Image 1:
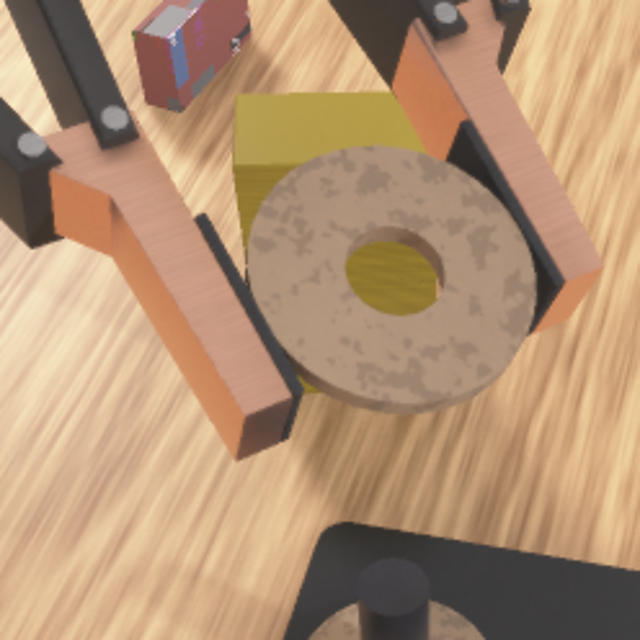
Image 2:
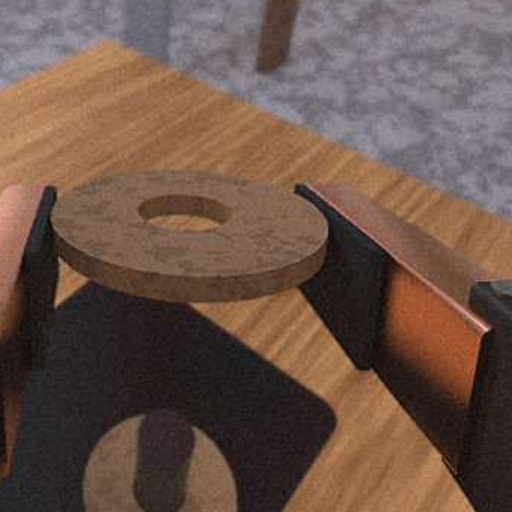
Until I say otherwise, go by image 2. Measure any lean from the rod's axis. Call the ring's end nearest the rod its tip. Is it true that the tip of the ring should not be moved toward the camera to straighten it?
Yes
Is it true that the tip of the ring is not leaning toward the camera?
No
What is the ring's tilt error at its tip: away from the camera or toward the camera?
The tip is off by 21.1° toward the camera.
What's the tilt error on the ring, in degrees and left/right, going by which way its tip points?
4.5° right
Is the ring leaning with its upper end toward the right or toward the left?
Its upper end is leaning toward the left.
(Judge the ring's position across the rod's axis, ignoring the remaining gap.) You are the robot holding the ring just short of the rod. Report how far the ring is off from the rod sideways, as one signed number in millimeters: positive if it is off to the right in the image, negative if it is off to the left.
-2.2 mm
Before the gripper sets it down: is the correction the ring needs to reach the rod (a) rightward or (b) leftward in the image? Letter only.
a
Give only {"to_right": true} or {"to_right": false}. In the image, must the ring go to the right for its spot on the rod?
{"to_right": true}
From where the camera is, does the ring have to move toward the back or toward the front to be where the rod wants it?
back
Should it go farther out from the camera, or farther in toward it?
Farther out from the camera, 1.8 mm.
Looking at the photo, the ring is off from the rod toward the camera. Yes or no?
Yes
